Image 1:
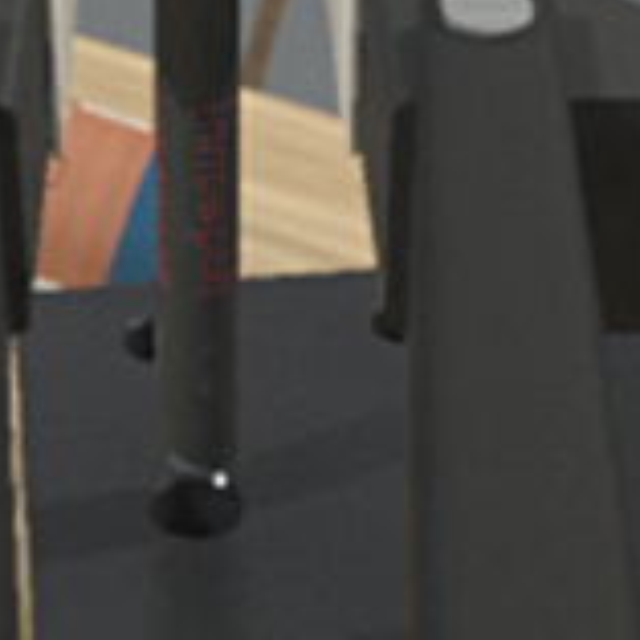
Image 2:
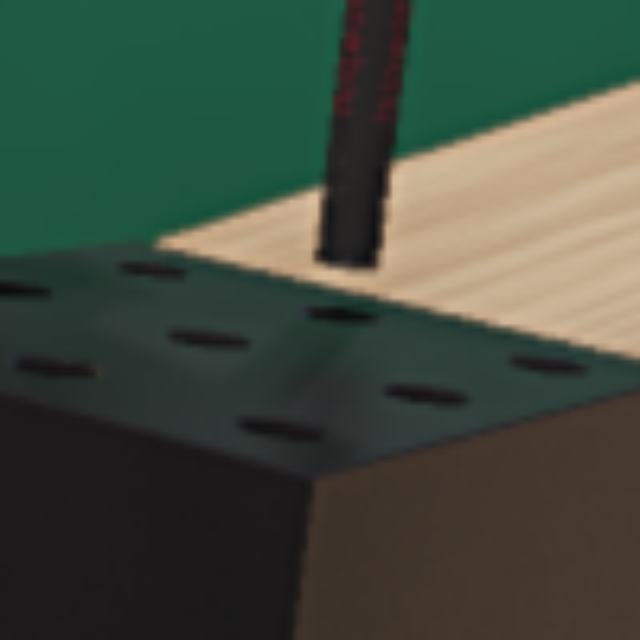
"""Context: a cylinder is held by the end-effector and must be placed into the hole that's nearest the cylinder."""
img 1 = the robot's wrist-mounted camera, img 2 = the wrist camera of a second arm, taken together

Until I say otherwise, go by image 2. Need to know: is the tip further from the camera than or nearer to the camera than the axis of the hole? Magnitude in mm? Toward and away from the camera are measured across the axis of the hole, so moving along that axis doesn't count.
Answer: 0.0 mm
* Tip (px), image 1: [197, 447]
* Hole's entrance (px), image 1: [197, 504]
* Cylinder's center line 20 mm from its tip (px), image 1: [197, 226]
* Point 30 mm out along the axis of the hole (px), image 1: [196, 172]
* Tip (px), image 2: [346, 265]
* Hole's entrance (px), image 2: [340, 315]
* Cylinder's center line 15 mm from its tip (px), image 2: [364, 121]
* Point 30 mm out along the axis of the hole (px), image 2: [376, 28]
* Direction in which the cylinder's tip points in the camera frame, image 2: [-0.11, 0.98, 0.15]
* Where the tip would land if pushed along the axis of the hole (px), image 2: [340, 315]
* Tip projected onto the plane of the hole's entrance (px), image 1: [197, 504]
